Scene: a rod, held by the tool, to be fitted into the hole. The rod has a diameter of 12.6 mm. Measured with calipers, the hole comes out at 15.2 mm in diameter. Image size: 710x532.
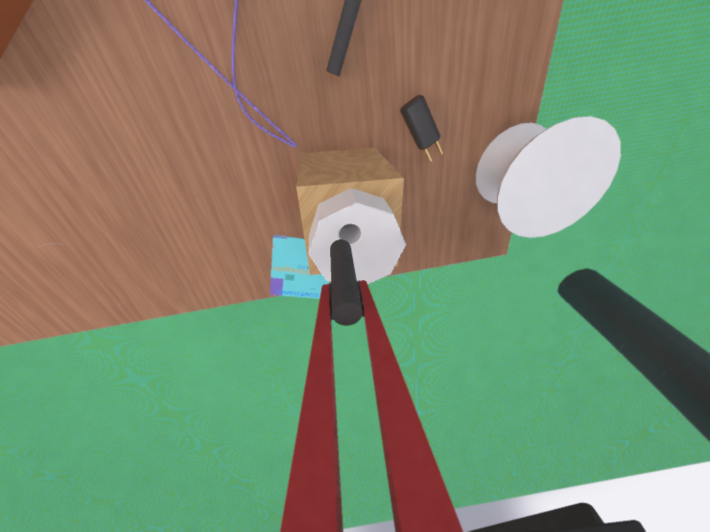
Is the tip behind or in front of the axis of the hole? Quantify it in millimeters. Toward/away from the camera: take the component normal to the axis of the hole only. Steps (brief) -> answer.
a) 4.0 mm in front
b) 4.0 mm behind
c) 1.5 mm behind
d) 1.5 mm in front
Tip at [340, 248], hole at [350, 234]
Gap along the axis ≈ 22.3 mm
Pushed straight in, it lands at [337, 232]
Its miss has a component of 5.3 px toward the viewer
Scale that way ≈ 1.33 px/mm
Offset = 5.3 / 1.33 = 4.0 mm
=> a

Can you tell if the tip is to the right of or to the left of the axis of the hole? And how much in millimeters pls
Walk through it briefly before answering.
Tip at [340, 248], hole at [350, 234]
Gap along the axis ≈ 22.3 mm
Pushed straight in, it lands at [337, 232]
Its miss has a component of 11.7 px to the left
Scale that way ≈ 1.49 px/mm
Offset = 11.7 / 1.49 = 7.9 mm
=> 7.9 mm left

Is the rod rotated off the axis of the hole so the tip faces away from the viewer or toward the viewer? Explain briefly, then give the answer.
If it were straight, the rod would be seen about 31° from end-on
It's seen about 28° from end-on
Its rear end leans 31 - 28 = 3° toward the viewer, so its tip points away from the viewer
=> Away

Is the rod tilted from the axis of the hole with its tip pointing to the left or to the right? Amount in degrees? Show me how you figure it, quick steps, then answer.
Tip at [340, 248]
50 mm back along its center line: [345, 300]
If it were straight, that would be at [350, 304]
The difference has a component of 3.4 px to the left
At about 2.23 px/mm, that's 3.4 / 2.23 = 1.5 mm
Its rear end leans asin(1.5 / 50) = 2° that way, so its tip points to the right
=> 2 deg right
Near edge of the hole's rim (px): [348, 224]
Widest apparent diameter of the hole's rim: 22 px
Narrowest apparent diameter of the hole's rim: 20 px
